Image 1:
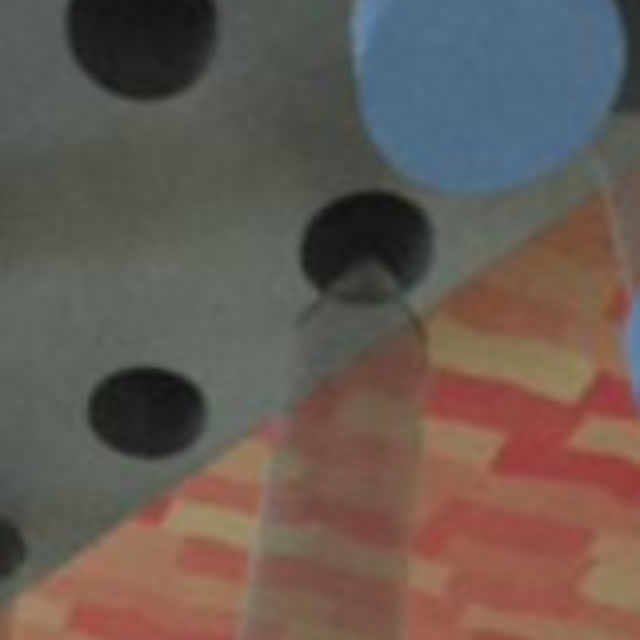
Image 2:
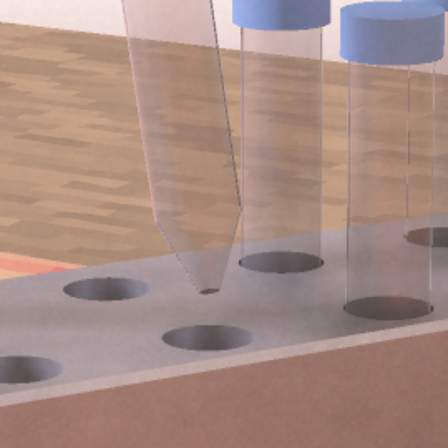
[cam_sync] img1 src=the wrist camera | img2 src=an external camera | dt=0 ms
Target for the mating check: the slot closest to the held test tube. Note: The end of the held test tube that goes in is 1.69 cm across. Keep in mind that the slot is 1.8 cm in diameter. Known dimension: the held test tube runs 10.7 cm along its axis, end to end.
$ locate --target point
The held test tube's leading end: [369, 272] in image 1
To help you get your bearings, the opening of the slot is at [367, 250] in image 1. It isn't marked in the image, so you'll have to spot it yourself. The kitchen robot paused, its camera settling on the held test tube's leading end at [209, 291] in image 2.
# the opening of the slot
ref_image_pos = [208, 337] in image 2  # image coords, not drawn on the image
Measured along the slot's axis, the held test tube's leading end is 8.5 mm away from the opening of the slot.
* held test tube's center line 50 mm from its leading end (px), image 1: [330, 560]

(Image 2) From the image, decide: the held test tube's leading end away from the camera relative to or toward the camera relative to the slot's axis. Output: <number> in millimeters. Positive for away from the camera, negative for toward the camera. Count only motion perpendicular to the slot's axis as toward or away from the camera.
2.8
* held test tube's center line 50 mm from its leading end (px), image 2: [171, 33]
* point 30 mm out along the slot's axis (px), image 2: [207, 185]

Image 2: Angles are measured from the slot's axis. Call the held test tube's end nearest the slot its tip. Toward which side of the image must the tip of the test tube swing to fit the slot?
Left

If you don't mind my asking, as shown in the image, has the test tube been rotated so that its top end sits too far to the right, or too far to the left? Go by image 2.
Its top end sits 8° too far to the left.
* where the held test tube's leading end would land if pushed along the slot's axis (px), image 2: [209, 333]
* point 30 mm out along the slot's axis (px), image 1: [381, 403]

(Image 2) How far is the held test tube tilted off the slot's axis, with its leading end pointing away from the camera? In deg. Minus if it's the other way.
-2

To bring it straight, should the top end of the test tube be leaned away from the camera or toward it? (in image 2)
Lean it 2 degrees toward the camera.
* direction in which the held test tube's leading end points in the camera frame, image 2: [0.13, 0.94, 0.32]
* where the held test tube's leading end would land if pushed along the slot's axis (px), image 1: [366, 232]
